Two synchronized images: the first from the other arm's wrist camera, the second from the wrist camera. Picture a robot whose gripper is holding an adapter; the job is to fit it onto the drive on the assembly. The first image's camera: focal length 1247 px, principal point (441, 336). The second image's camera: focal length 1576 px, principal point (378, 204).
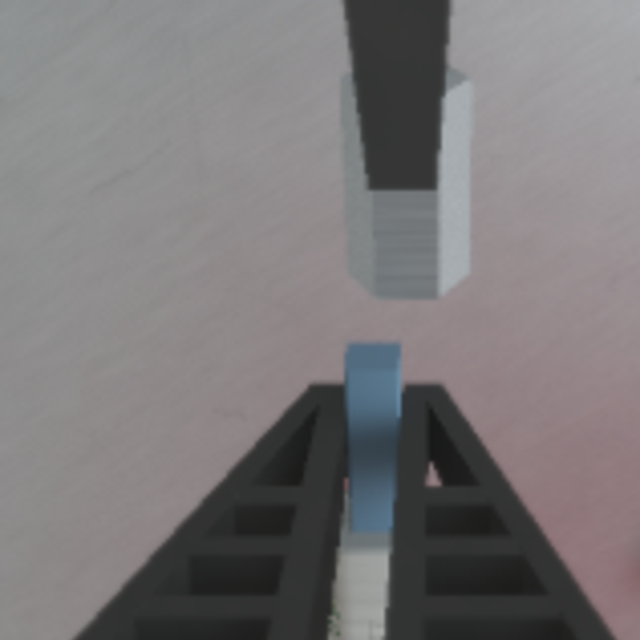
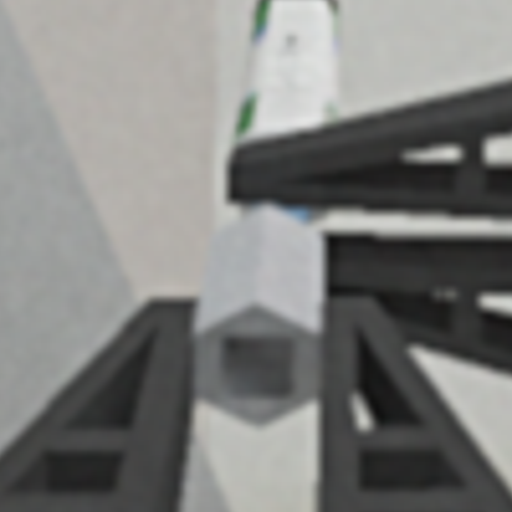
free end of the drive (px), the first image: (372, 355)
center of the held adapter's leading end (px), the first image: (408, 275)
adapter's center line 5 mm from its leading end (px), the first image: (407, 234)
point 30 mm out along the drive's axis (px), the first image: (364, 106)
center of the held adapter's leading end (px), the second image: (267, 262)
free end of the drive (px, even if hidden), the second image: (277, 257)
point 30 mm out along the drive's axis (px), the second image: (266, 391)
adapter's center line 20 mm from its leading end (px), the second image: (259, 352)
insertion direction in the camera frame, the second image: [-0.02, -0.40, 0.92]
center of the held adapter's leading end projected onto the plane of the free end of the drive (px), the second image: (271, 223)
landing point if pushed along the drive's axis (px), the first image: (409, 353)
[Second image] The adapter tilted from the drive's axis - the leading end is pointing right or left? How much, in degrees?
0°
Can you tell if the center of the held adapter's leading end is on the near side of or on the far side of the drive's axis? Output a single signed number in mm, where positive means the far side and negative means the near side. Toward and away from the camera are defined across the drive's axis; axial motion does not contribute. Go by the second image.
-4
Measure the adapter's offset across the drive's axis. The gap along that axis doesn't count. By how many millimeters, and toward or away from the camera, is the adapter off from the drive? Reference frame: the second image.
4 mm toward the camera.
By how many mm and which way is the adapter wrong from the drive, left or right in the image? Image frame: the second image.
1 mm left
